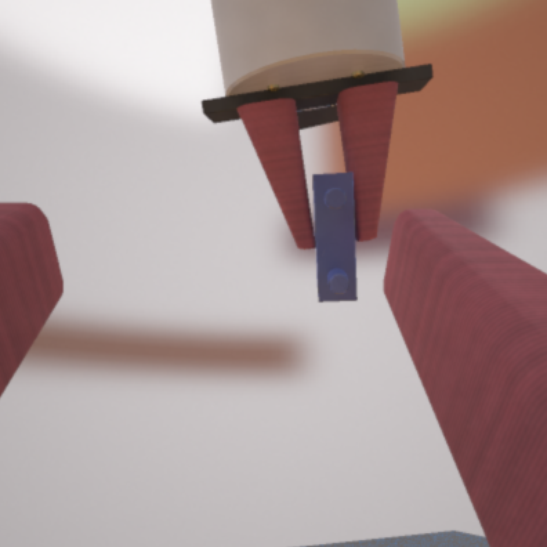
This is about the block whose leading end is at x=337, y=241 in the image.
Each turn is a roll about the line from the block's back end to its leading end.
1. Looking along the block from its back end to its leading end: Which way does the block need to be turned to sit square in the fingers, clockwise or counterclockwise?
Clockwise
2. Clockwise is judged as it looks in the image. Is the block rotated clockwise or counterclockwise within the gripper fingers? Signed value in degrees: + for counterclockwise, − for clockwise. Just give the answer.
-5
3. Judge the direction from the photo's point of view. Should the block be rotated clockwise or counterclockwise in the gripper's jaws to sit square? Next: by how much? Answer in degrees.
Counterclockwise, 5°
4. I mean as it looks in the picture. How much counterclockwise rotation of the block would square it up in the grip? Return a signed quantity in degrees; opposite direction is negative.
5
